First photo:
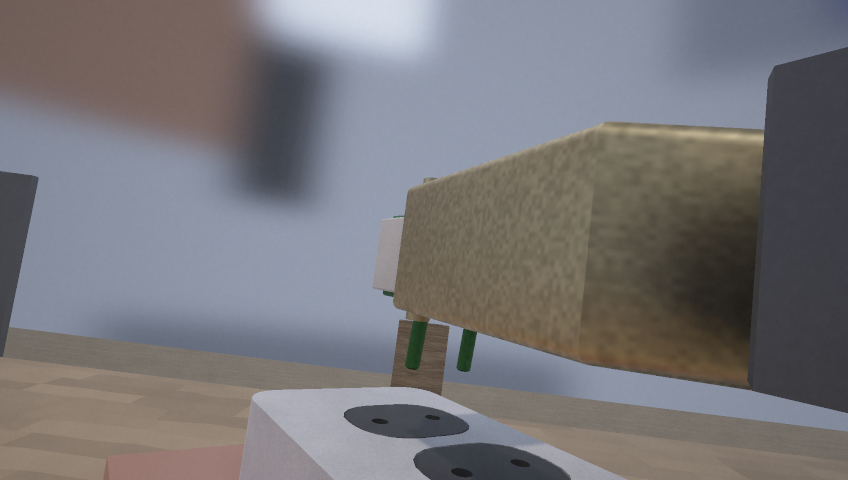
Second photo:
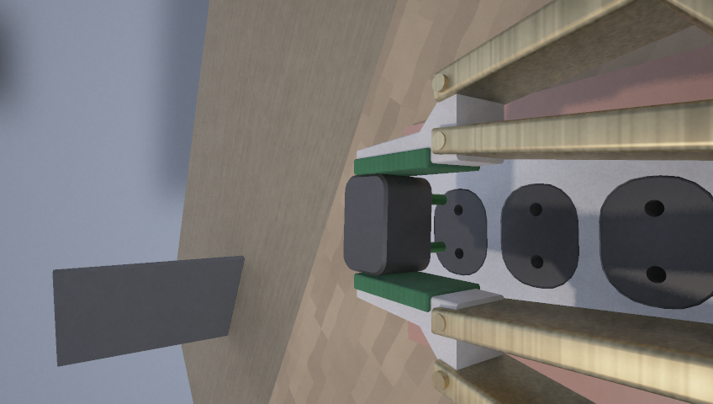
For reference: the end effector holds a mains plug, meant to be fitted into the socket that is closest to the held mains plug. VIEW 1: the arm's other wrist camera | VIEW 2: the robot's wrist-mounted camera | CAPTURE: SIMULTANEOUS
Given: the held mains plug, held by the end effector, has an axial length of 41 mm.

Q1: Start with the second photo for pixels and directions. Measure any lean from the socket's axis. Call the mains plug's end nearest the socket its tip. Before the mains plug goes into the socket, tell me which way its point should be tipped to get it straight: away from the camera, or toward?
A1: Toward
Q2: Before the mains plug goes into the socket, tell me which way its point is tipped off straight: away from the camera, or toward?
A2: Away
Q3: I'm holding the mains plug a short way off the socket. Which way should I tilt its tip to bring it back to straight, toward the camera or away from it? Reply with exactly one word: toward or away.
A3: toward
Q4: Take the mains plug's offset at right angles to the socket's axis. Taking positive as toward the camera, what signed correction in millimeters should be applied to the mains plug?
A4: -6.6 mm
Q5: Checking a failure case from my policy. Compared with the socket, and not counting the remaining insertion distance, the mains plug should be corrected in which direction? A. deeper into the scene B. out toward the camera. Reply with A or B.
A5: A
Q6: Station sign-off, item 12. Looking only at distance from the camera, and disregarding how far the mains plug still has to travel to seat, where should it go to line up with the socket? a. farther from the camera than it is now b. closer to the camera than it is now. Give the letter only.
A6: a
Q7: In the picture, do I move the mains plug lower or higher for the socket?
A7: Move it lower in the picture.
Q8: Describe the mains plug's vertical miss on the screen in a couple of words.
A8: Too far up
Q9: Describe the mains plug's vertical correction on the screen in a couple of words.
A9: Move it down
